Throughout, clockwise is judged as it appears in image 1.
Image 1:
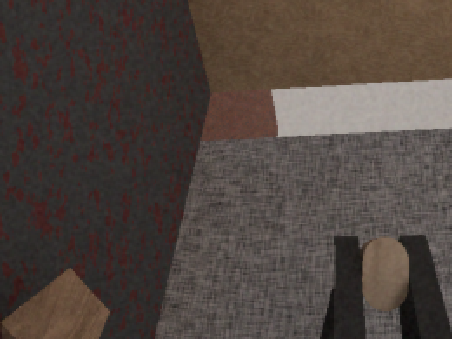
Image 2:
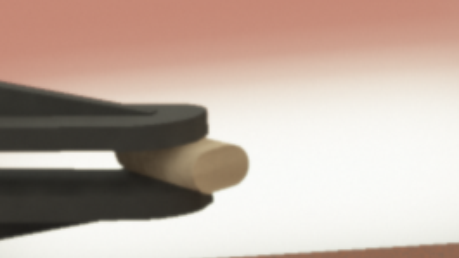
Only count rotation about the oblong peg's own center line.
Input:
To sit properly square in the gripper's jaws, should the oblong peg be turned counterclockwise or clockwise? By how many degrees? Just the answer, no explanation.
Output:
5 deg counterclockwise
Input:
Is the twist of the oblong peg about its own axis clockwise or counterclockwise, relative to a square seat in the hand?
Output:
Clockwise
